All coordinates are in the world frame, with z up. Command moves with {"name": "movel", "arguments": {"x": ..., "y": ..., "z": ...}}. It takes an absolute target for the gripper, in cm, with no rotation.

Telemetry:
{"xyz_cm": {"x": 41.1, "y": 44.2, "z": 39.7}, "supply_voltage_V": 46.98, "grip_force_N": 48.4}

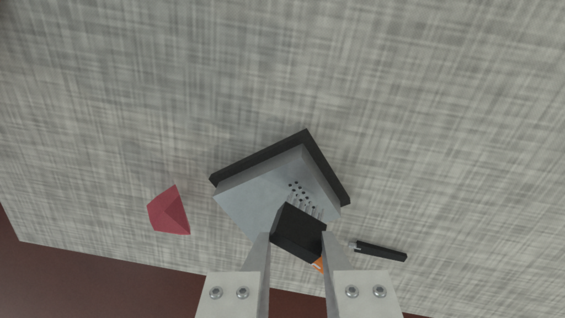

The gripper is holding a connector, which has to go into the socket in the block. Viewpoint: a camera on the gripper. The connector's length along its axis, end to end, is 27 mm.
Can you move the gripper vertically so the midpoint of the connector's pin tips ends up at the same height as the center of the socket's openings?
{"name": "movel", "arguments": {"x": 41.1, "y": 44.2, "z": 39.1}}

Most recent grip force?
48.4 N
